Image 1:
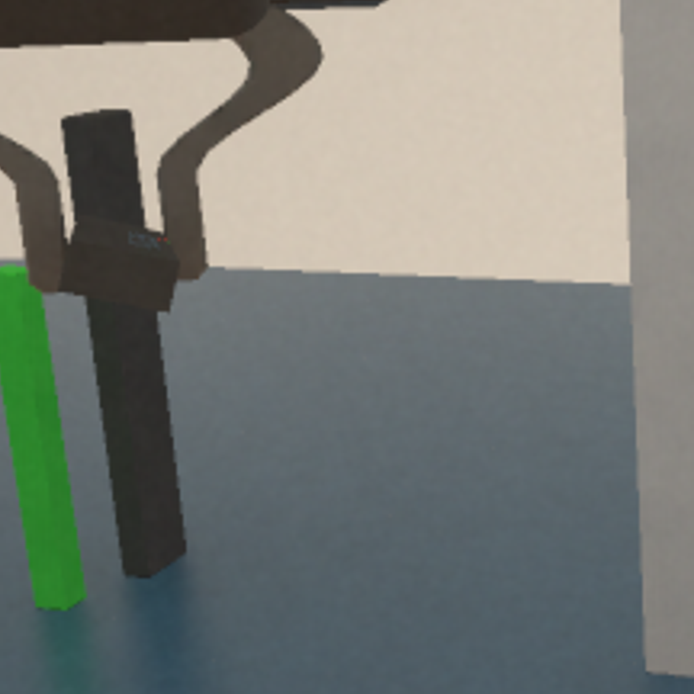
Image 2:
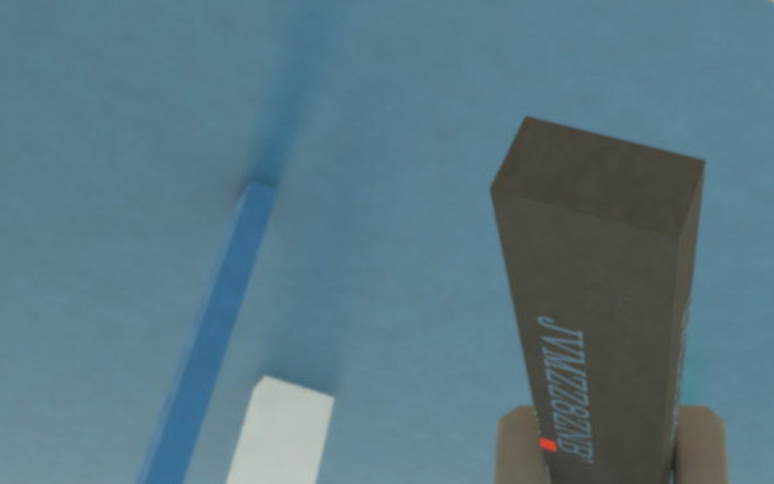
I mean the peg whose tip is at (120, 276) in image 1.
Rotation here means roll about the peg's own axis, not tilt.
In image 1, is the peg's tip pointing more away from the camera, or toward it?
Toward
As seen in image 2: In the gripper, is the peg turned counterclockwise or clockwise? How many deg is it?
18° clockwise
